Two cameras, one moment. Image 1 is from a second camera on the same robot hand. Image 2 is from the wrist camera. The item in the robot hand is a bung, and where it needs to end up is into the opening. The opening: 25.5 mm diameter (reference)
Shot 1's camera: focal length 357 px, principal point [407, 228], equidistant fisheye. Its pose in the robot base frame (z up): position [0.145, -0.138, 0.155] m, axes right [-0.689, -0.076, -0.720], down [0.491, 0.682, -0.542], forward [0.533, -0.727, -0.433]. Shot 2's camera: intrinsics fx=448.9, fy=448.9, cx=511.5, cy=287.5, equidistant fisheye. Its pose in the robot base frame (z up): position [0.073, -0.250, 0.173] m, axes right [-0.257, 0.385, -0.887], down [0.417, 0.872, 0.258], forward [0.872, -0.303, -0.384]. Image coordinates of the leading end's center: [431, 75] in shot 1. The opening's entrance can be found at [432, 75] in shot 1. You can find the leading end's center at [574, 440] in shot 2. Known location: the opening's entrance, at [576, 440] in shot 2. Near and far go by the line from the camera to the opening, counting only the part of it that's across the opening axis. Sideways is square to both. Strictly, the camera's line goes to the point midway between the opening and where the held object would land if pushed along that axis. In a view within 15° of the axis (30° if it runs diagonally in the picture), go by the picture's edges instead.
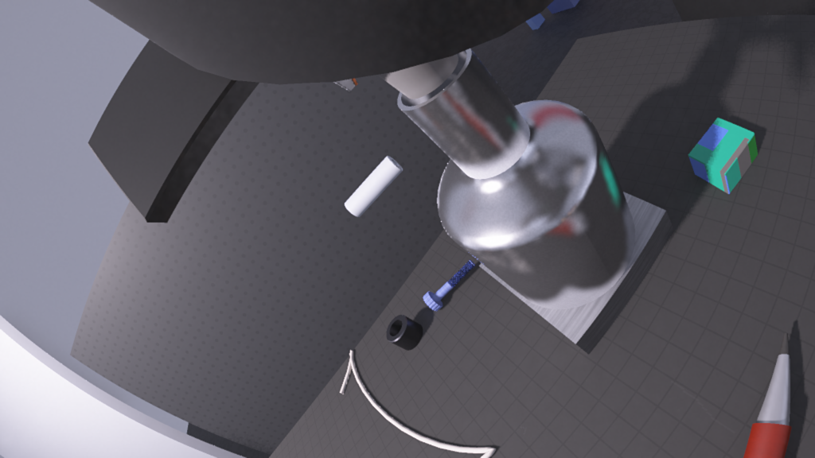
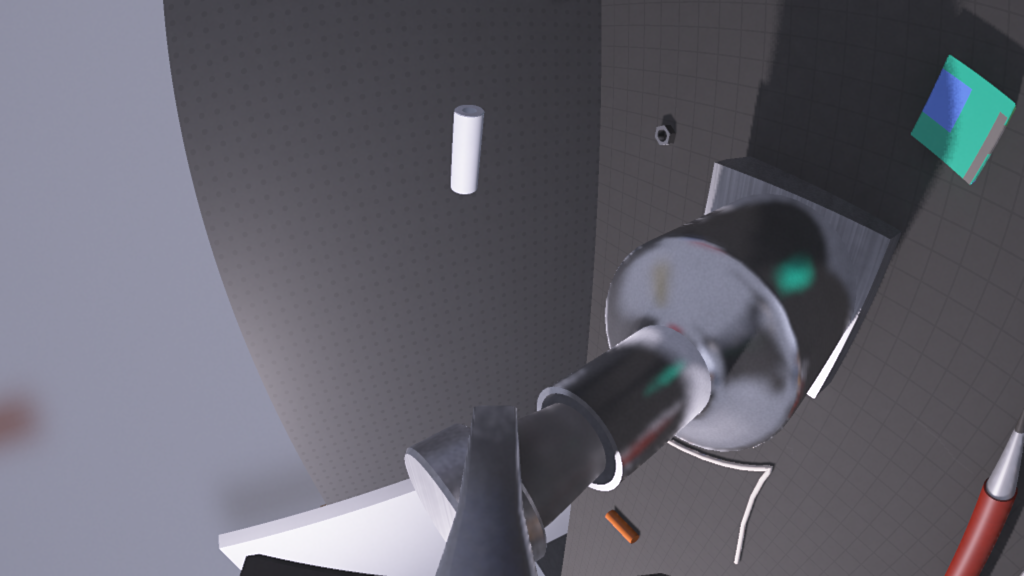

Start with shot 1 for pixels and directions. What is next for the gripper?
It's lined up and straight, so push it straight in.
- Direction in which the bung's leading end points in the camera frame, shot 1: [0.65, 0.49, 0.58]
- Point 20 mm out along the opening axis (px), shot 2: [508, 486]
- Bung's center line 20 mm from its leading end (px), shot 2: [506, 485]
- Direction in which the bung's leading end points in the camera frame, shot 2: [0.79, -0.34, 0.51]
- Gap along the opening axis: 0 mm
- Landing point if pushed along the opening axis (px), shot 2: [575, 440]
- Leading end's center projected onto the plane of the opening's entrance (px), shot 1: [432, 75]
